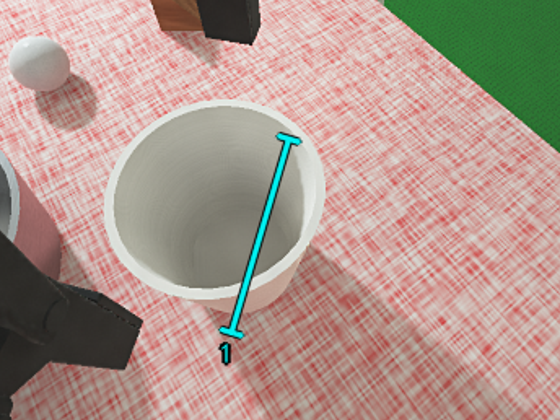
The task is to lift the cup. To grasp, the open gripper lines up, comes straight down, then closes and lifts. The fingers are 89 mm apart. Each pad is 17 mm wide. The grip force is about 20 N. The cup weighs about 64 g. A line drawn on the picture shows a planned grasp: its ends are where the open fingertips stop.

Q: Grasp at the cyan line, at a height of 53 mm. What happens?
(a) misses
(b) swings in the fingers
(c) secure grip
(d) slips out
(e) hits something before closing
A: c
